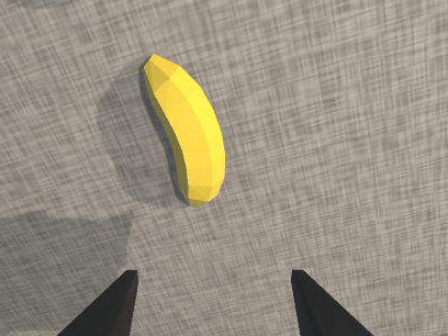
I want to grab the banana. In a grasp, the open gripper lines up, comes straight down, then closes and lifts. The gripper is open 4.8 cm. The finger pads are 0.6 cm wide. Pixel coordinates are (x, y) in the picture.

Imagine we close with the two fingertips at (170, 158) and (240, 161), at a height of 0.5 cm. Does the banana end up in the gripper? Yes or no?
Yes
